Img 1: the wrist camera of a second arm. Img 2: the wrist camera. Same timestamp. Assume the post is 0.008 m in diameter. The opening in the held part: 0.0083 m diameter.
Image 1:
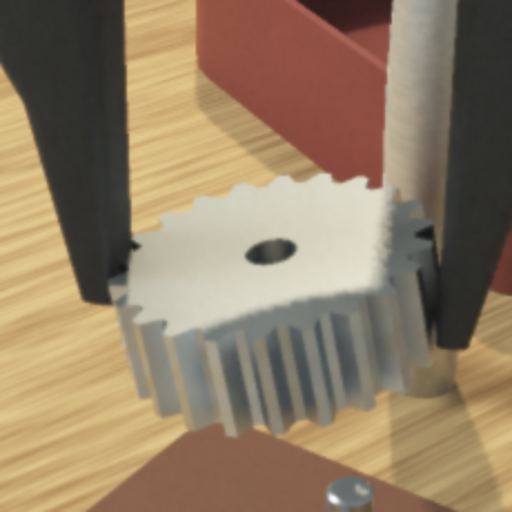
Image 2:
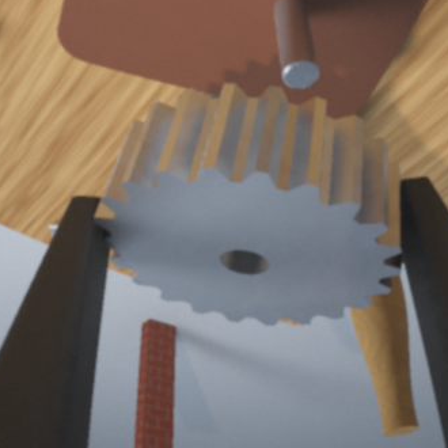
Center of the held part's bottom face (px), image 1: (290, 343)
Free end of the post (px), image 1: (350, 489)
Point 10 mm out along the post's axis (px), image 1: (352, 440)
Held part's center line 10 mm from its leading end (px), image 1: (279, 290)
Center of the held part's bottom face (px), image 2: (259, 183)
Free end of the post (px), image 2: (301, 76)
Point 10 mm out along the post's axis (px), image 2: (306, 109)
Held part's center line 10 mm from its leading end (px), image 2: (250, 228)
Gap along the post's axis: 28.0 mm
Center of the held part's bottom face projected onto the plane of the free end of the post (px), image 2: (252, 82)
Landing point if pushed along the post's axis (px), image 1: (287, 483)
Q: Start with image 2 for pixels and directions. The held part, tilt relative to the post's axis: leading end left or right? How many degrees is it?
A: 11 degrees right
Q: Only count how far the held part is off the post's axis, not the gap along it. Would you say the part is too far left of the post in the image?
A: Yes
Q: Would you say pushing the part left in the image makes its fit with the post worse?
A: Yes
